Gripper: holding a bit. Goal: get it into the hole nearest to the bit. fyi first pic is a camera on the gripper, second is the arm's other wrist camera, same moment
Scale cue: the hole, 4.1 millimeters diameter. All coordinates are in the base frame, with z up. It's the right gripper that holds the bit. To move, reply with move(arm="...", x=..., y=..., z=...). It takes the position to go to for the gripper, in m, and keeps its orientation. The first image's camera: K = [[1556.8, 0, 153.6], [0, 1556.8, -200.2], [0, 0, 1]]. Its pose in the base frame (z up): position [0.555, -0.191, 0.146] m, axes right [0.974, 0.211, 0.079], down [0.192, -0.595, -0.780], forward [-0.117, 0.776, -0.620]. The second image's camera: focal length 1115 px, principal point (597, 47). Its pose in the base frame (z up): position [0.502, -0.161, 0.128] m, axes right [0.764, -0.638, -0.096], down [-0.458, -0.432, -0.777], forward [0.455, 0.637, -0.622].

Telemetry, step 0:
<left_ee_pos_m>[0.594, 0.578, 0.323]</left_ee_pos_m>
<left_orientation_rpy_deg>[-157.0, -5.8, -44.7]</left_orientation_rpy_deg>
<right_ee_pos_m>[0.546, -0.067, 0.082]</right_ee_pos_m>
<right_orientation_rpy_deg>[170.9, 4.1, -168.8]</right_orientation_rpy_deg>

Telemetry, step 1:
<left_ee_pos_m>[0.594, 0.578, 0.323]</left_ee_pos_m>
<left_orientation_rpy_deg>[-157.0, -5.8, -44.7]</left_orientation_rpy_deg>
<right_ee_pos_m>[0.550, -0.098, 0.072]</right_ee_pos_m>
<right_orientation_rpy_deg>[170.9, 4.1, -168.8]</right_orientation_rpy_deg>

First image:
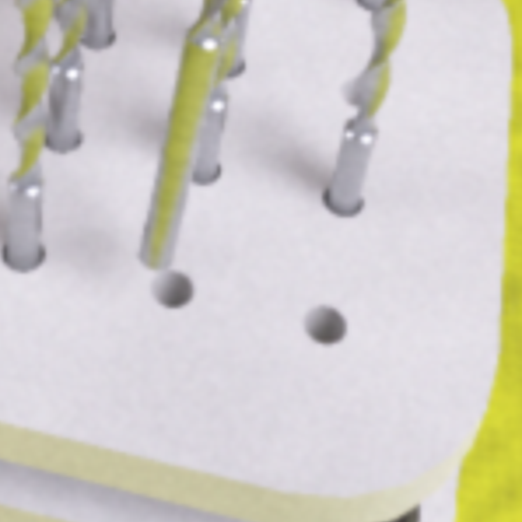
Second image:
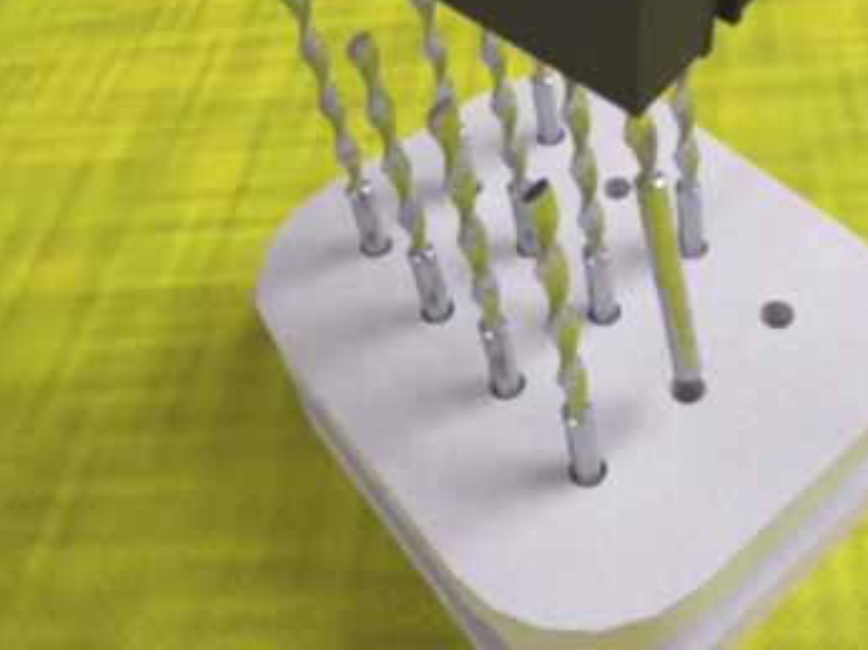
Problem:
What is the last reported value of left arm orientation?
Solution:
[-157.0, -5.8, -44.7]
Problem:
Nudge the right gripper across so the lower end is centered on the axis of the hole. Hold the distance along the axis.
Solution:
move(arm="right", x=0.552, y=-0.096, z=0.072)
